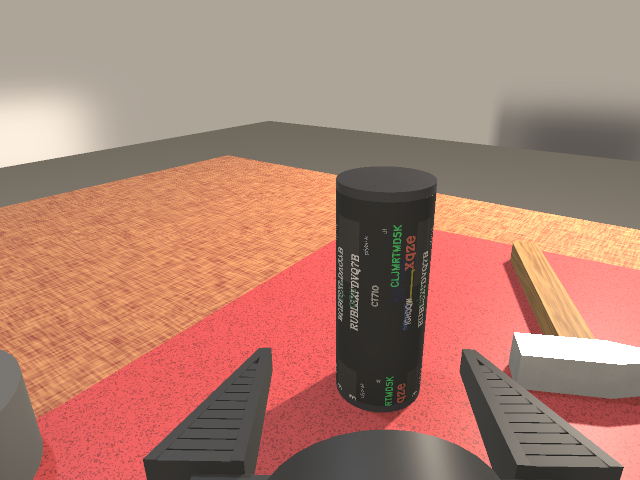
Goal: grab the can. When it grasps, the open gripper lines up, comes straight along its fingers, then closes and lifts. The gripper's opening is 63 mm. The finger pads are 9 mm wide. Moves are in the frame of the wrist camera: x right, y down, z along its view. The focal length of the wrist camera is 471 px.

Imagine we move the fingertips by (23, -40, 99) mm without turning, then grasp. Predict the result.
It's held firmly, and lifts cleanly.
